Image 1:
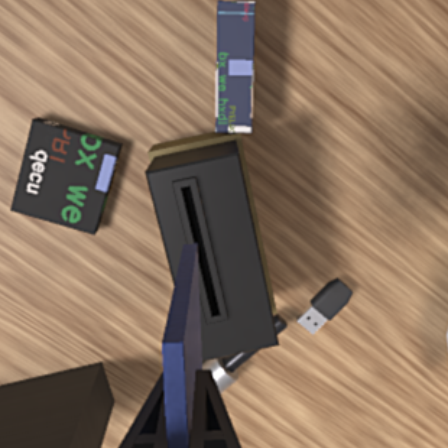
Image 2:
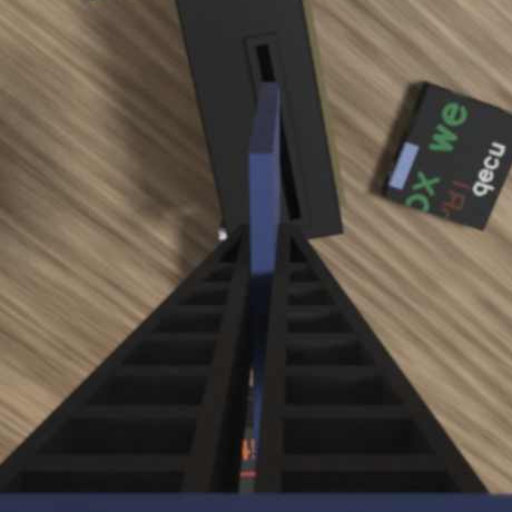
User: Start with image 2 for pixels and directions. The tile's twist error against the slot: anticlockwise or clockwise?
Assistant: The twist error is clockwise.
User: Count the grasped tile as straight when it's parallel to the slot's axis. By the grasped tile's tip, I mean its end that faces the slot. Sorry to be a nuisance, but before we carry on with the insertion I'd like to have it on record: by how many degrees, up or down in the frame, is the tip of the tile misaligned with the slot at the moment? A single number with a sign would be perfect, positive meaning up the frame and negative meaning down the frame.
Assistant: +1.8°
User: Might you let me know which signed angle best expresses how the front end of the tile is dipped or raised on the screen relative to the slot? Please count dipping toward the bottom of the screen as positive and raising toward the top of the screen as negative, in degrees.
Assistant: -1.8°
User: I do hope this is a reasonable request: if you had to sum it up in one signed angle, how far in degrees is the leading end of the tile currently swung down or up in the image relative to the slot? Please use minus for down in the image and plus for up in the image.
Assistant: +1.8°
